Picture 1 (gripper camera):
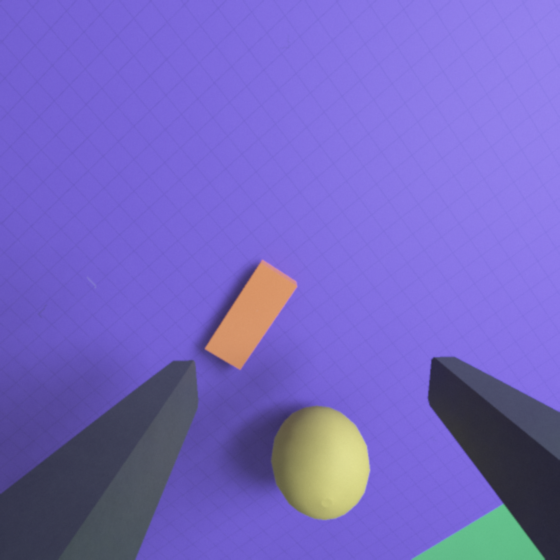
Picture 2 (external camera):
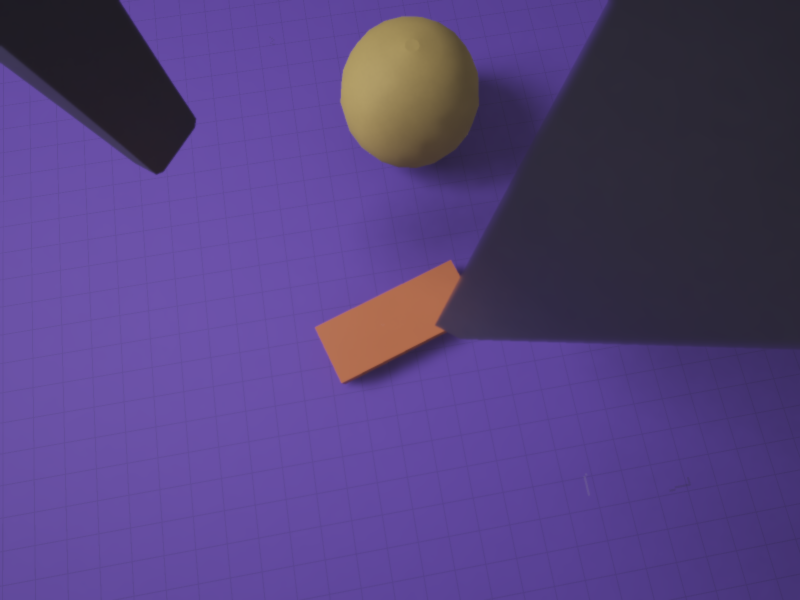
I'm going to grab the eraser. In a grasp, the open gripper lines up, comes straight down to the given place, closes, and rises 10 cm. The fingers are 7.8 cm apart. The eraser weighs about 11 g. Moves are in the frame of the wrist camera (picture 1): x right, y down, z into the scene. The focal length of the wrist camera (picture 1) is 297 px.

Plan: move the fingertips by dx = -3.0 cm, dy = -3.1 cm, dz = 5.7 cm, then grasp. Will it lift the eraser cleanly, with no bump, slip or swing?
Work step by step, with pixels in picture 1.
Open fingertips: (169, 285) and (317, 283)
Their height above the table: 0.5 cm
Way in: clear.
The fingers overlap it by 0.7 cm from their tips.
Width at the pads: 2.8 cm
Once gripped, the pads press on it head-on.
Weight: about 11 g
Center of mass: (251, 314), 1.8 cm horizontally from the middle of where it's gripped
The pads can hold that.
Answer: Yes.

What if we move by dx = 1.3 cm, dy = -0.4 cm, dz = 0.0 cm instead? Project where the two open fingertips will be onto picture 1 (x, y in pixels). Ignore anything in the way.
(235, 369) and (467, 366)

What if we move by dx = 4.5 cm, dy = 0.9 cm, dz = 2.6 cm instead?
(319, 381) and (503, 379)

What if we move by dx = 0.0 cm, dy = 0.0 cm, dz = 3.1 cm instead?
(216, 358) and (393, 355)

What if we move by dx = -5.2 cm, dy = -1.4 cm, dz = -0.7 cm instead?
(24, 343) and (273, 340)

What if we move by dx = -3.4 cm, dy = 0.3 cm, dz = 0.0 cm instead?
(96, 390) and (327, 387)

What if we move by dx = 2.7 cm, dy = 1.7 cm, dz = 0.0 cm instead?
(277, 433) and (510, 431)

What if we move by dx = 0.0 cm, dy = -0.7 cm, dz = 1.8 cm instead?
(209, 348) and (406, 345)
